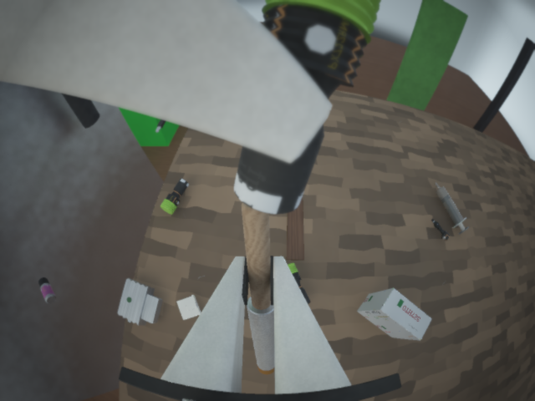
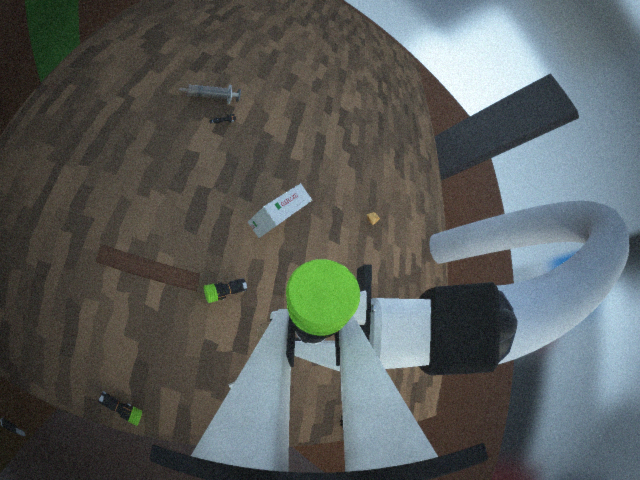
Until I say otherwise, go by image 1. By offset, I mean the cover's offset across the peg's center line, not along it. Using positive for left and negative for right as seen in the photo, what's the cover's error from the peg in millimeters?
-3.4 mm
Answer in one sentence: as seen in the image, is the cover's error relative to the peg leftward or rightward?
Its error is rightward.
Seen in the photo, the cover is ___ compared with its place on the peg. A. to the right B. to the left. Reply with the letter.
A
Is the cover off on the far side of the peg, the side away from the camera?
No
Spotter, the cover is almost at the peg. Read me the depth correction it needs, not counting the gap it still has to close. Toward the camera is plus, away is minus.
-24.5 mm
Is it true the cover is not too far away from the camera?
Yes
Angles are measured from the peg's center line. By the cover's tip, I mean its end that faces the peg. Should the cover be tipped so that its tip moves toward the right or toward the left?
Its tip should move toward the right.
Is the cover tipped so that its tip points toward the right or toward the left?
Its tip points toward the left.
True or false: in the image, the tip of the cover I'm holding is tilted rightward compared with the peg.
False
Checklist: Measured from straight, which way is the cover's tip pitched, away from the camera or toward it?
The tip is pitched 8° away from the camera.
